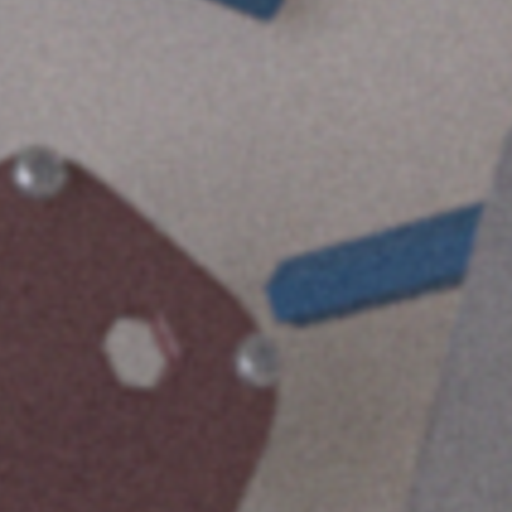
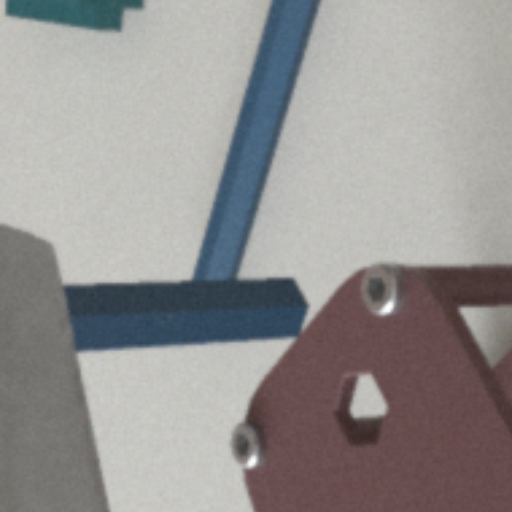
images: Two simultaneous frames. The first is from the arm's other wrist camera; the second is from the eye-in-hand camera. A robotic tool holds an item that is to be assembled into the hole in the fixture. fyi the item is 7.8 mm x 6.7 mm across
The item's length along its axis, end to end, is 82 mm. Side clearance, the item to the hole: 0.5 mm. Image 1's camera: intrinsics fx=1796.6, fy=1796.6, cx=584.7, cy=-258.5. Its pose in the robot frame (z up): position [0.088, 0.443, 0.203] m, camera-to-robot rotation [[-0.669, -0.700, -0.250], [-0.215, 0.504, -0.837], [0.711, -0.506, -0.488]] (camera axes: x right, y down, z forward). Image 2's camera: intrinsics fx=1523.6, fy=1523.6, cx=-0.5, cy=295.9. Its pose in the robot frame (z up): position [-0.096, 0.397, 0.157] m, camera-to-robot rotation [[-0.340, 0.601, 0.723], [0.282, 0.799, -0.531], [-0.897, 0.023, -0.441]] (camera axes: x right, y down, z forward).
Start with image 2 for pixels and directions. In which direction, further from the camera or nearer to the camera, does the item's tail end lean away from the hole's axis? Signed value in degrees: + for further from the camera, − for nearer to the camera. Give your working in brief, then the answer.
If it were straight, the item would be seen about 53° from end-on
It's seen about 43° from end-on
Its tail end leans 53 - 43 = 10° nearer to the camera, so its leading end points further from the camera
Answer: -10
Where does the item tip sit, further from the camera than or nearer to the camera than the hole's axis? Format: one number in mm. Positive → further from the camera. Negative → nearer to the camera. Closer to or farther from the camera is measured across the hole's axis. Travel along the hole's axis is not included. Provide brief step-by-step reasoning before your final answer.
Image 2: leading end at (285, 308), hole at (359, 408)
Image 1: leading end at (289, 294), hole at (142, 348)
Let g be the gap along the axis, d the offset away from image 2's camera, and s the offset downward in image 2
s ≈ -11.9 mm
In image 2 it looks 7.1 mm out along the axis: 0.77 g + 0.63 d + 0.03 s = 7.1
In image 1 it looks 2.9 mm across the axis (down is positive): -1.0 d - 0.09 s = 2.9
Solving: g = 11.2 mm, d = -1.8 mm
Answer: -1.8
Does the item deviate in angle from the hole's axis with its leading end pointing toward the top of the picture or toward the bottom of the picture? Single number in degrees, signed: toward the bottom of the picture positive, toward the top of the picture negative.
-1
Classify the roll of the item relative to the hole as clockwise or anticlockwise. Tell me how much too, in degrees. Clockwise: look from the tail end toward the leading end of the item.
2 deg clockwise
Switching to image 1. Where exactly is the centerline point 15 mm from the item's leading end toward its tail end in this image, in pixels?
(385, 267)
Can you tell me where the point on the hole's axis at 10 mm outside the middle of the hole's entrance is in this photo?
(198, 315)
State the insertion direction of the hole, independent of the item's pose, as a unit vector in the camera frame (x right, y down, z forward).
[-0.71, 0.51, 0.49]
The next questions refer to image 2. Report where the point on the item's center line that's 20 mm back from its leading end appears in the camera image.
(152, 315)
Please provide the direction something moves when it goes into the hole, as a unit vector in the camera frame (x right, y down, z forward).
[0.90, -0.02, 0.44]
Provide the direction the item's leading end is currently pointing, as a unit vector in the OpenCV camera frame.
[0.81, -0.03, 0.59]
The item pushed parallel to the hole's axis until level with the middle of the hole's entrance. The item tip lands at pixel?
(362, 306)
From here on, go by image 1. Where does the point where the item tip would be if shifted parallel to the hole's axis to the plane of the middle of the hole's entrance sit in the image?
(227, 329)
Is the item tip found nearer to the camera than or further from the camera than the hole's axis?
Further
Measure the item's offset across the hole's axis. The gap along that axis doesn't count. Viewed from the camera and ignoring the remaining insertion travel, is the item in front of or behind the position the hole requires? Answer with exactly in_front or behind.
behind
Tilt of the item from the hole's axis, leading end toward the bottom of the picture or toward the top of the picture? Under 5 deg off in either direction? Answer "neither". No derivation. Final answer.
Up
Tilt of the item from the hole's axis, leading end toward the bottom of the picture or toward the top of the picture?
Up
